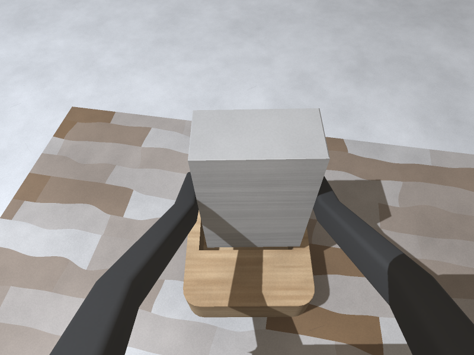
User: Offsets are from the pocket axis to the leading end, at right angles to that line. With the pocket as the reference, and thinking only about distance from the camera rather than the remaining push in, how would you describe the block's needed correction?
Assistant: Further from the camera
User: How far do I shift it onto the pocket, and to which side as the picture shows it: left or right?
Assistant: 4.5 mm to the left
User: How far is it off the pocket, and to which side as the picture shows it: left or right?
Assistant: 4.5 mm to the right
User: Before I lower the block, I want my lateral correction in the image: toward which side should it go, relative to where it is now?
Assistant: The left.
